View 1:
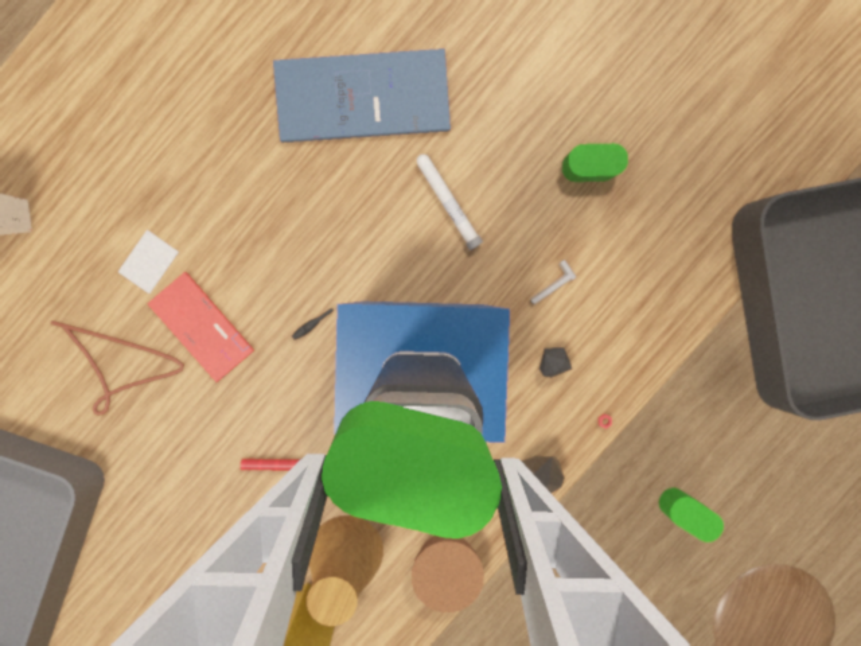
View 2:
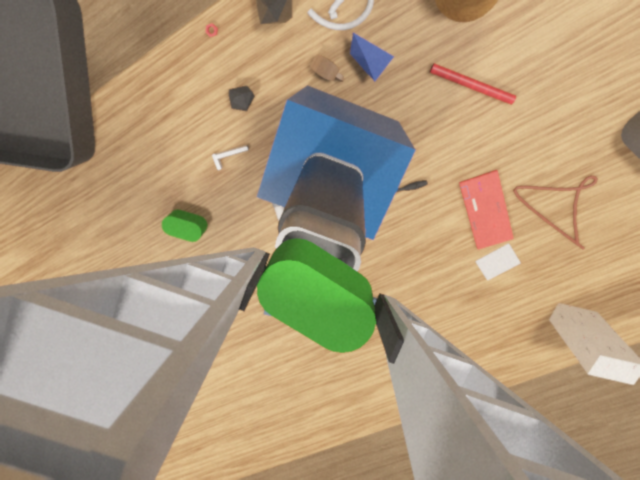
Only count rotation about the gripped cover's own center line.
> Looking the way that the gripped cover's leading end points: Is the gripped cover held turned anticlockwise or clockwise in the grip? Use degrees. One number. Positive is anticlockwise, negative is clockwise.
-13
